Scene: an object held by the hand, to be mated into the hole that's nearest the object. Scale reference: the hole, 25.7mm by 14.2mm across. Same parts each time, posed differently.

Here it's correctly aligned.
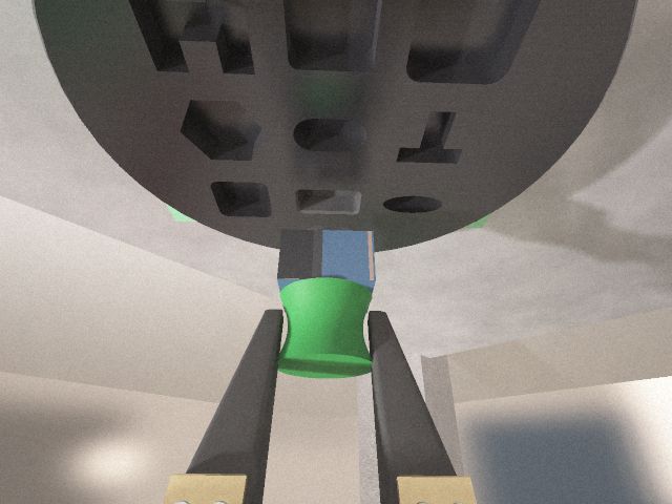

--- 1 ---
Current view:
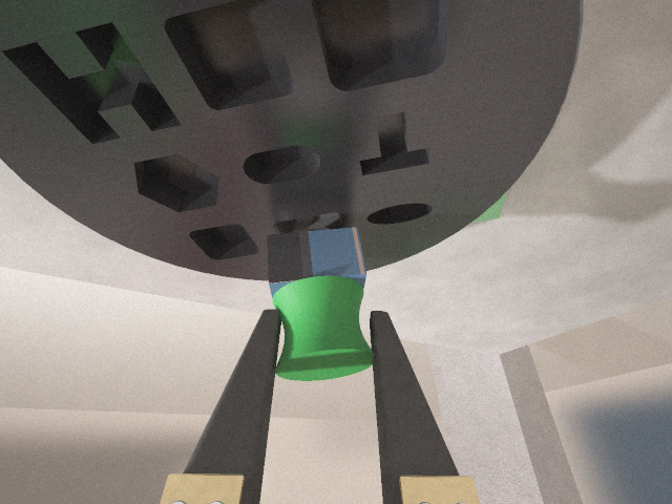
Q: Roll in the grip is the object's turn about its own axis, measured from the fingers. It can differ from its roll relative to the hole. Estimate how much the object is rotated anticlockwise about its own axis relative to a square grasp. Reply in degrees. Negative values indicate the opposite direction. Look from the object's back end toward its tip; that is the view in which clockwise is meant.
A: 0
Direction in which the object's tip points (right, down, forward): [-0.13, -0.83, 0.55]
